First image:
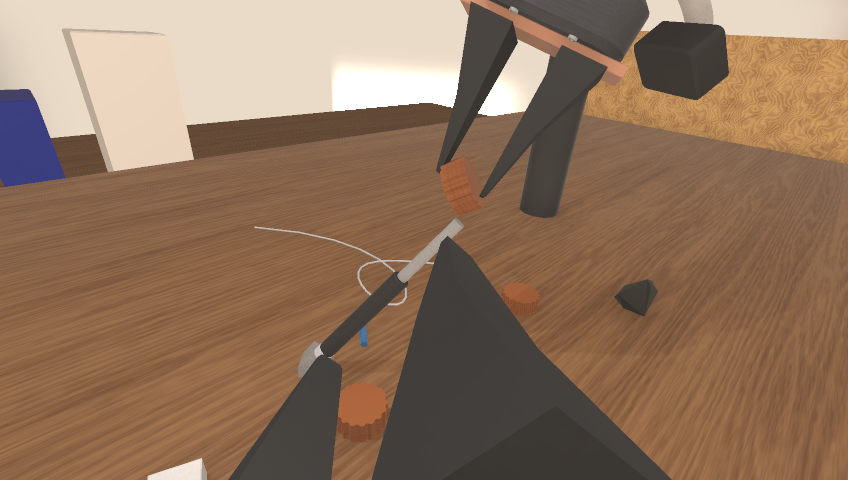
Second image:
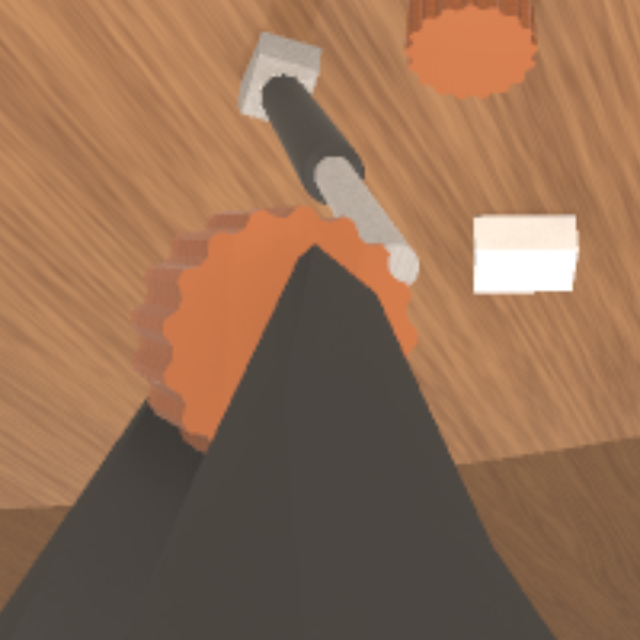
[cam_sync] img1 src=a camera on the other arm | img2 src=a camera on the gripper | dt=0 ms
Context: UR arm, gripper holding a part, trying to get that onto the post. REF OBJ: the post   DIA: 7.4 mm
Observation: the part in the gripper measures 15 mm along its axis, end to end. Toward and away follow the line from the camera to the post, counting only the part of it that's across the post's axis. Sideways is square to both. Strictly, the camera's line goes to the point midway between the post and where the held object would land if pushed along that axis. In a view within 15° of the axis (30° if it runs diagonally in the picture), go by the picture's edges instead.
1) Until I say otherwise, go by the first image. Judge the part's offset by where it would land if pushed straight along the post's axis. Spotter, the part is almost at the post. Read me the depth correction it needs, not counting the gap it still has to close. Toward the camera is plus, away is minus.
+13.6 mm
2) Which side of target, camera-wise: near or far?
Far.
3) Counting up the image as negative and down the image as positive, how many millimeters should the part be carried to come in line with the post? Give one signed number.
+17.2 mm
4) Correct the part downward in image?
Yes
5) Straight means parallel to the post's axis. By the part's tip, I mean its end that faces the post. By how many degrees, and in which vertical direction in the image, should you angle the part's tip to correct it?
23.2° down
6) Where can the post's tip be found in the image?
(459,222)
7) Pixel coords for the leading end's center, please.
(452,190)
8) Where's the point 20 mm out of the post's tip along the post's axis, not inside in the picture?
(483,199)
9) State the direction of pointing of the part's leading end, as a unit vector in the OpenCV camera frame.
[-0.88, 0.31, 0.37]
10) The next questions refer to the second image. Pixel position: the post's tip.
(394,268)
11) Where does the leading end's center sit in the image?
(252,334)
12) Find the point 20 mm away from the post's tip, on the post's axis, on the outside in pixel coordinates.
(428,321)
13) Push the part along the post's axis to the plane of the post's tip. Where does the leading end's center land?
(247,314)
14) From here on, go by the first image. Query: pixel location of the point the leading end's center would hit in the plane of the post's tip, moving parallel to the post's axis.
(443,198)
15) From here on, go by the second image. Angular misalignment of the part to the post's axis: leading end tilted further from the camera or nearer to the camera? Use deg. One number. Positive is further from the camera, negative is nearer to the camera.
+9.8
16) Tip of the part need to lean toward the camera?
Yes
